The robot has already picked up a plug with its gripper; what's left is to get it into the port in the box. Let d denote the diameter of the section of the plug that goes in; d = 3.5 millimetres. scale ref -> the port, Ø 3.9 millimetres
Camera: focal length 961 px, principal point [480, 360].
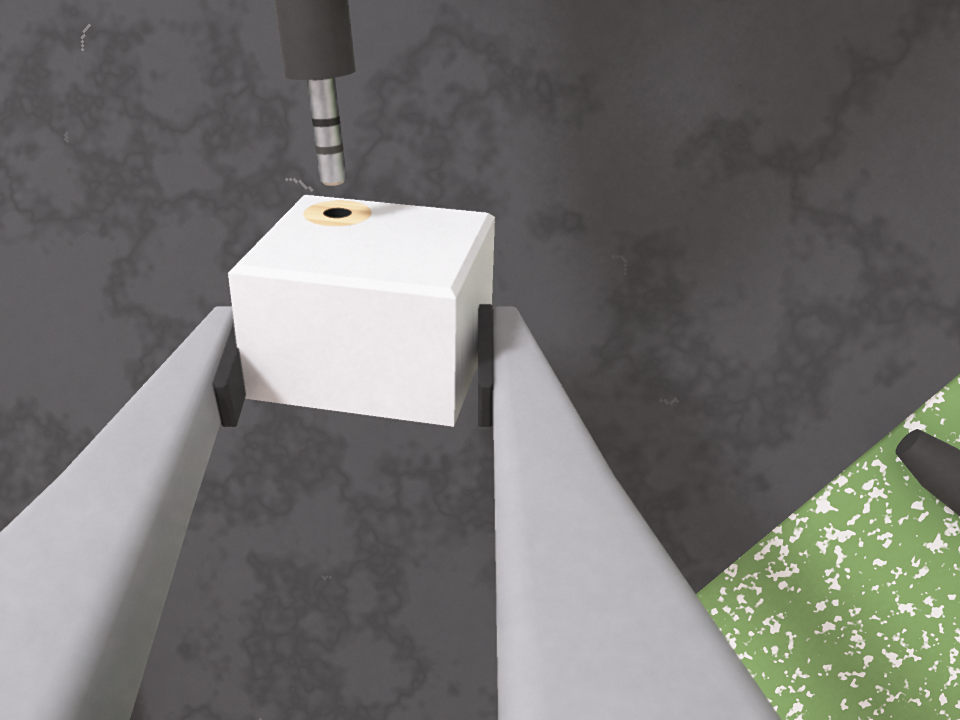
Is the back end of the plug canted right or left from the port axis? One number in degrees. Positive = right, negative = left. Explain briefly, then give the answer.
Leading end at [333, 183]
20 mm back along its center line: [314, 22]
If it were straight, that would be at [324, 24]
The difference has a component of 10.9 px left
At about 8.35 px/mm, that's 10.9 / 8.35 = 1.3 mm
Its back end leans asin(1.3 / 20) = 4° that way, so its leading end points right
Final answer: -4
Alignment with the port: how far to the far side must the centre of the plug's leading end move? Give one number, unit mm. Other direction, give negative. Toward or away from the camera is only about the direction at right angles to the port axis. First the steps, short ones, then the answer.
Leading end at [333, 183], port at [337, 213]
Gap along the axis ≈ 5.4 mm
Pushed straight in, it lands at [336, 221]
Its miss has a component of 8.1 px to the near side
Scale that way ≈ 2.86 px/mm
Offset = 8.1 / 2.86 = 2.8 mm
Final answer: +2.8
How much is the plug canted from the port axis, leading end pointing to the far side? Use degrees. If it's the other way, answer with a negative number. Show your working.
If it were straight, the plug would be seen about 69° from end-on
It's seen about 75° from end-on
Its back end leans 75 - 69 = 6° to the far side, so its leading end points to the near side
Final answer: -6
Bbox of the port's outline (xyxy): [323, 207, 351, 218]
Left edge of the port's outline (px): [322, 213]
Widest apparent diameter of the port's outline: 29 px
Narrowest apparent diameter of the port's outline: 11 px
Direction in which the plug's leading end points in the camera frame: [0.05, 0.90, 0.44]
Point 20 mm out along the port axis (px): [329, 64]
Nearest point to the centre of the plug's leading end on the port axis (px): [335, 175]
